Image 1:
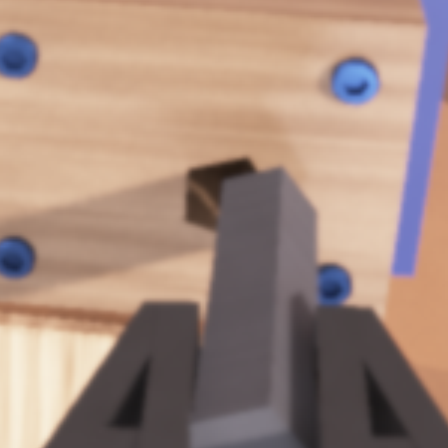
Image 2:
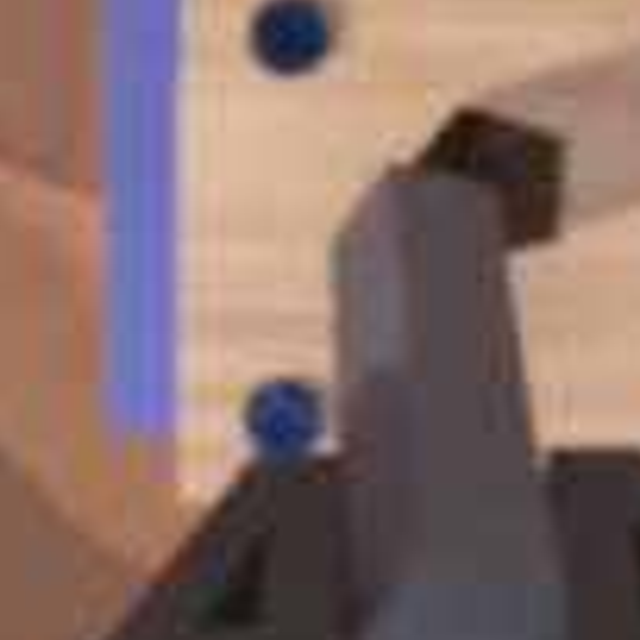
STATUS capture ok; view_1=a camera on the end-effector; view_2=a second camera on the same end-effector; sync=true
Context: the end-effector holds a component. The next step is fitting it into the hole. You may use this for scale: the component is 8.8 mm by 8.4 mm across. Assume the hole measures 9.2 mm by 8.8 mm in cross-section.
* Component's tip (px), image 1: [265, 209]
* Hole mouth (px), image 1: [228, 198]
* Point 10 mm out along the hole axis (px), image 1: [225, 256]
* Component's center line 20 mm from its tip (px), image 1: [257, 328]
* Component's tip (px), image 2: [421, 239]
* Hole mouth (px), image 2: [487, 187]
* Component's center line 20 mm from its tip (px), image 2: [443, 439]
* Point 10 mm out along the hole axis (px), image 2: [494, 264]
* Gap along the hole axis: 3.8 mm
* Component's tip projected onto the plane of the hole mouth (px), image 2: [420, 210]
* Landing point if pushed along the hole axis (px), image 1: [265, 188]
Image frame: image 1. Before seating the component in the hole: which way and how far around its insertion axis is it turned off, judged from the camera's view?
counterclockwise 4°
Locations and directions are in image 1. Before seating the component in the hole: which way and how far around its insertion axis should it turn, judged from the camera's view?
clockwise 4°
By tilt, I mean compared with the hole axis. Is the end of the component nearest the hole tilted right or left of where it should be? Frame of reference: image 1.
right
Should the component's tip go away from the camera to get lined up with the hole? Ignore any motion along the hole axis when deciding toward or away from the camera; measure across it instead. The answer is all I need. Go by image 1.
Yes
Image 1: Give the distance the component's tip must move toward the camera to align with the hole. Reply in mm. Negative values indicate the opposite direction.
-1.2
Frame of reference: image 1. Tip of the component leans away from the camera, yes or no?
Yes
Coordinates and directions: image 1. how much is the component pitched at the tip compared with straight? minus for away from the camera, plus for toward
-3°
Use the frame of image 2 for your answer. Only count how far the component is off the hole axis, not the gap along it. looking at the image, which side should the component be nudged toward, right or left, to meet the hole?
right
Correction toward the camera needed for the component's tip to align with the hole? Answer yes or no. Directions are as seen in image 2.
Yes
